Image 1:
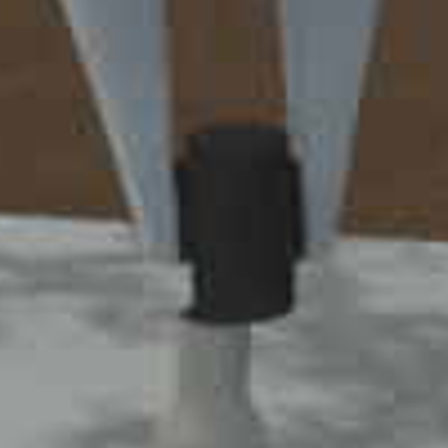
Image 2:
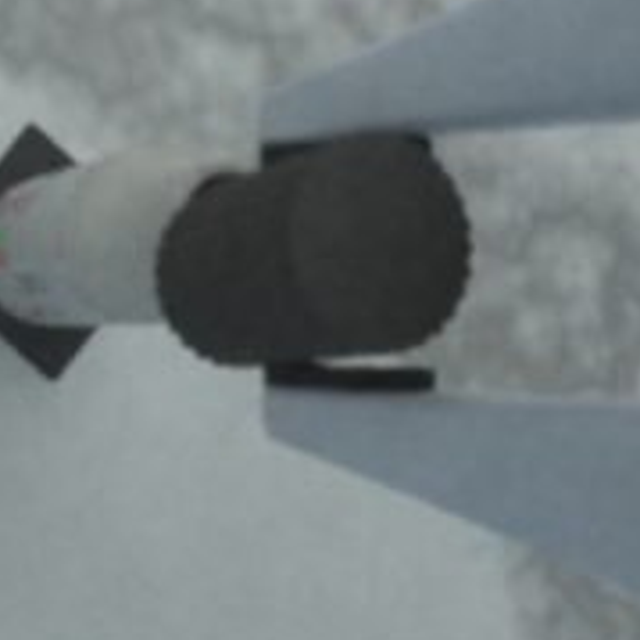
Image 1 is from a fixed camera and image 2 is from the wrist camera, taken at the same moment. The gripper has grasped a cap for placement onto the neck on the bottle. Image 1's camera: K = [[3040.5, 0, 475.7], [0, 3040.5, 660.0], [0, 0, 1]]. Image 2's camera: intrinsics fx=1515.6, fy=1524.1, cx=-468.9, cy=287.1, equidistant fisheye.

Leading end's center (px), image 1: (244, 304)
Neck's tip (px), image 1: (213, 314)
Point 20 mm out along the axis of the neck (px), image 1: (215, 202)
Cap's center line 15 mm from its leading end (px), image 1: (240, 221)
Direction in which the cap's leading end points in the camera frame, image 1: [0.01, 0.89, 0.46]
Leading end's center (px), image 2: (235, 276)
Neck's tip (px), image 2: (230, 223)
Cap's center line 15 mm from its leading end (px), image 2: (303, 260)
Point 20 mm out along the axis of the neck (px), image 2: (322, 208)
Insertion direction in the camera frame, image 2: [0.04, 0.02, 1.00]
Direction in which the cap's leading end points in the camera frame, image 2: [0.03, 0.09, 1.00]
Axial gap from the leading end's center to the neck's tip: 1.6 mm
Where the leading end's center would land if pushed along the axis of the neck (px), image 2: (228, 277)
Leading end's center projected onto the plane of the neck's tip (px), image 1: (244, 313)
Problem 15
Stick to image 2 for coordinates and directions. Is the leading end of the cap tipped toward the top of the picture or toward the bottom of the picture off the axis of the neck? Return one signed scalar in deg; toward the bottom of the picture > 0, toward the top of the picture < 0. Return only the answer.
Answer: 4
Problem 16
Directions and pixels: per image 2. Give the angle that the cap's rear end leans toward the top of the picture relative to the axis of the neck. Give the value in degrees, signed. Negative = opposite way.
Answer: 4
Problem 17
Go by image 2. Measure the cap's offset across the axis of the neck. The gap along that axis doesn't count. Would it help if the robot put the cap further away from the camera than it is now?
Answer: Yes
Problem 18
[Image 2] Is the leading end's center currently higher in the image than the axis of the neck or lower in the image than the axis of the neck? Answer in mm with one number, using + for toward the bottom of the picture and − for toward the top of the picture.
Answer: 5.2
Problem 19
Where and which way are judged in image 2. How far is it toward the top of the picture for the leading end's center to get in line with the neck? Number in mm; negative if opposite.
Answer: 5.2
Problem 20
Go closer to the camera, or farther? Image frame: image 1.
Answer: Closer.
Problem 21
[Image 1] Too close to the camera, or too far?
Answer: Too far.
